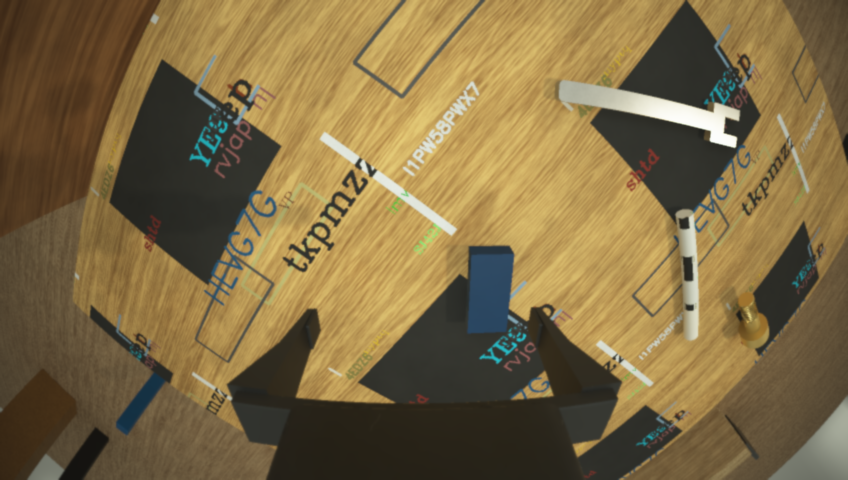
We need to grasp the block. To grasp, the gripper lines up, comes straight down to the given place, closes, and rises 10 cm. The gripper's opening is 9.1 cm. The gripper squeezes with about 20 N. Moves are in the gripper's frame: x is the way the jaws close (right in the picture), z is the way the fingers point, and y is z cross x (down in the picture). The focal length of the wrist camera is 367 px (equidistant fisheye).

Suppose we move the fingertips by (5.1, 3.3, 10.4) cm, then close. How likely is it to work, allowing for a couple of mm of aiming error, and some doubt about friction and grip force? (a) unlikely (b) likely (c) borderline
c
